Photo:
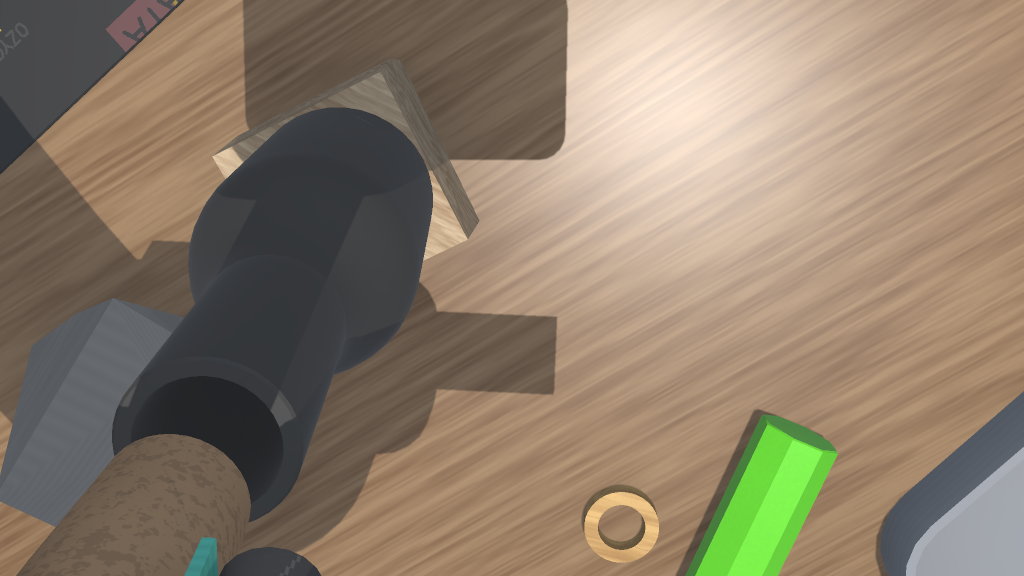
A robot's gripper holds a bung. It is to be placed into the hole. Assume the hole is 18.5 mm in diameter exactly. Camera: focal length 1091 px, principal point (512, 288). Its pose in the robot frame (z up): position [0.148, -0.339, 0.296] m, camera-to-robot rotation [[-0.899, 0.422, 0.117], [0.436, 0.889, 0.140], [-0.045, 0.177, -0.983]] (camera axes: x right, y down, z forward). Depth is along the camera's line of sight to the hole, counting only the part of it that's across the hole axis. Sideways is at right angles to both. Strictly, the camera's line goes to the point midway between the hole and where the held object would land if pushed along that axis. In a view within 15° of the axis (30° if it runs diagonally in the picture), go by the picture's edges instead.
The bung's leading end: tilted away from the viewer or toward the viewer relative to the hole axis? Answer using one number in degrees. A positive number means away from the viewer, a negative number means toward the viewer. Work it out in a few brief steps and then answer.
If it were straight, the bung would be seen about 33° from end-on
It's seen about 33° from end-on
Its rear end leans 33 - 33 = 0°
Answer: 0
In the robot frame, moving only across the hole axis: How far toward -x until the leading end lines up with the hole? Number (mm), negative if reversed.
0.0
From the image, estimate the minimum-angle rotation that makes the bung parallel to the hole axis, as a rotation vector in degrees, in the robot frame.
[0, 0, 0]
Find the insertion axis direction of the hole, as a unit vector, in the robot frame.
[0.00, -0.15, -0.99]
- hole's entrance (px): (207, 446)
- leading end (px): (175, 501)
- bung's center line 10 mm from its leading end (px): (148, 551)
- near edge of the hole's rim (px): (240, 385)
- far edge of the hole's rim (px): (175, 504)
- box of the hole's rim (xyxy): [131, 376, 282, 512]
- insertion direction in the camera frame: [-0.02, -0.31, 0.95]
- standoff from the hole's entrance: 13.9 mm
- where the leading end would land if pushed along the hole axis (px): (206, 445)
